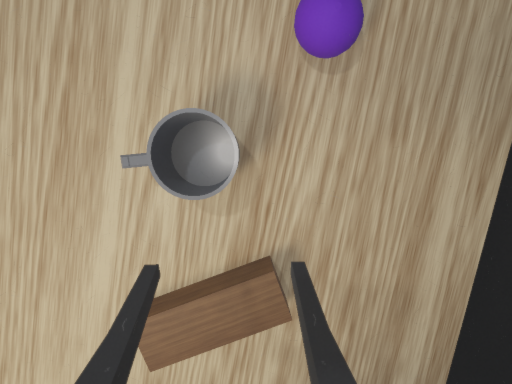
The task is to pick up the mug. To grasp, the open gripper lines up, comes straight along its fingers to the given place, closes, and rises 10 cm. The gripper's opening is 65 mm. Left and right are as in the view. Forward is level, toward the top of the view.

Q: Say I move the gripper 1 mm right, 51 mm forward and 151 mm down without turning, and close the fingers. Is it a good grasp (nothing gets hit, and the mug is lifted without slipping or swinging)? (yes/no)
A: yes

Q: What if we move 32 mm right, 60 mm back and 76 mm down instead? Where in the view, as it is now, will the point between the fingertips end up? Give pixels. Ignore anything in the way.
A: [274, 302]

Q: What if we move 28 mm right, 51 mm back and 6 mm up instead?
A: [281, 368]

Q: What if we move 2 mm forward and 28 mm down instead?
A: [228, 246]

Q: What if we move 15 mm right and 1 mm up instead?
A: [255, 268]
